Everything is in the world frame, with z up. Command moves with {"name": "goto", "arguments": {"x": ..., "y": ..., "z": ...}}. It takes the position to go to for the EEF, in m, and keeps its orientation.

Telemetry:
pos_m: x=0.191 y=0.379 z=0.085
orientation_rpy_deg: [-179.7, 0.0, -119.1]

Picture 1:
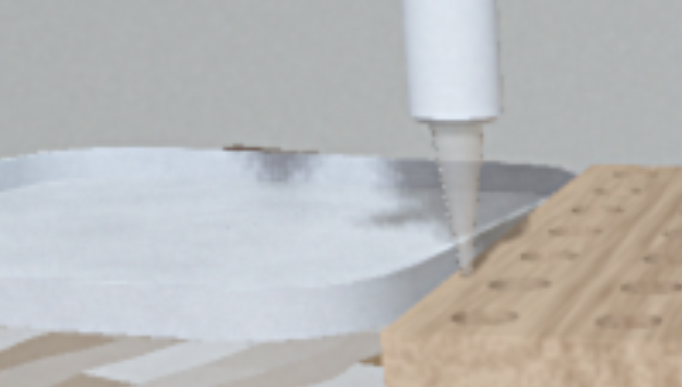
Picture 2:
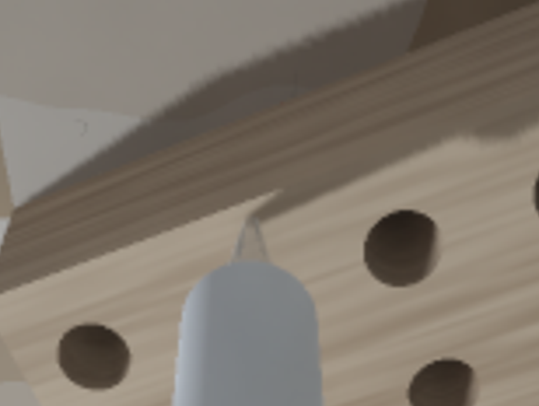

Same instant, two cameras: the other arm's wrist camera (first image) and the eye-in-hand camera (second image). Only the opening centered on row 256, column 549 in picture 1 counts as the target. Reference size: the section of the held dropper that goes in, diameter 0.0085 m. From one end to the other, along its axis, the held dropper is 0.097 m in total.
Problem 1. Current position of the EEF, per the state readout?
x=0.191 y=0.379 z=0.085

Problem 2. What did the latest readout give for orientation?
[-179.7, 0.0, -119.1]
